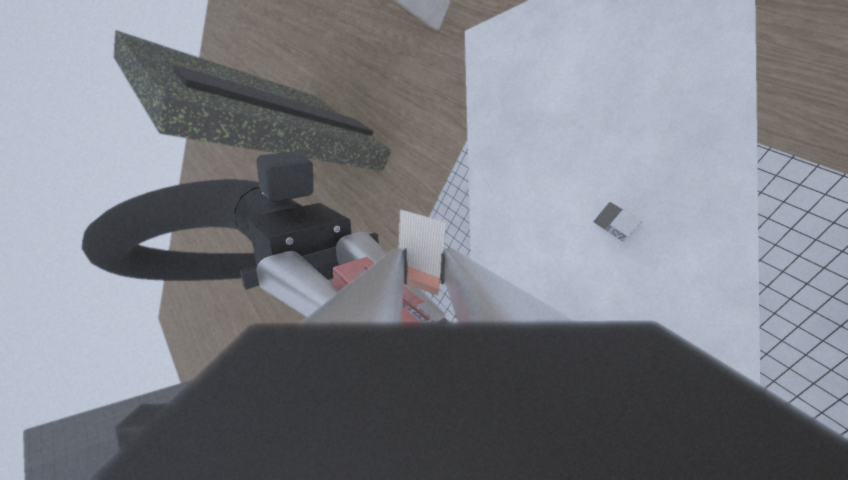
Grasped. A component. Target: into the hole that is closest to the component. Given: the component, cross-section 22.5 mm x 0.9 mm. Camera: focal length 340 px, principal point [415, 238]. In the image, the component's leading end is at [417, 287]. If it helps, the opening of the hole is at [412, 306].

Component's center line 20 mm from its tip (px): [419, 251]
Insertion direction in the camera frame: [-0.06, 0.89, 0.45]
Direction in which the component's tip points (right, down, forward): [-0.06, 0.89, 0.45]
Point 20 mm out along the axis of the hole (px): [415, 271]
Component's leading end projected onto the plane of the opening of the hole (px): [416, 300]
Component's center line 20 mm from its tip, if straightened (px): [419, 251]
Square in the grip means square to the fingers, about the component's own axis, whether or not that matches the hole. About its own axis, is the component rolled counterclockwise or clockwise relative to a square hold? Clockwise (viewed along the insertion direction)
Clockwise
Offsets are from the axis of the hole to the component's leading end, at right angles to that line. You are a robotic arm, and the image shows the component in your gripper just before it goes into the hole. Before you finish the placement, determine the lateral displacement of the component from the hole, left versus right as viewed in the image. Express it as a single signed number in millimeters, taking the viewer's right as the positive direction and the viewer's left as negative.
+1.5 mm
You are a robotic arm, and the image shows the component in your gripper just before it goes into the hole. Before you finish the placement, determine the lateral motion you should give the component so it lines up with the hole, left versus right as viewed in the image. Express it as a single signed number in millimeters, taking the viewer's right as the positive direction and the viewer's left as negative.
-1.5 mm
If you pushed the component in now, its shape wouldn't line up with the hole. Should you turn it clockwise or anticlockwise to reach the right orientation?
Turn it clockwise.
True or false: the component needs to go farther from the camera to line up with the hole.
False
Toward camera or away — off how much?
4.5 mm away from the camera.
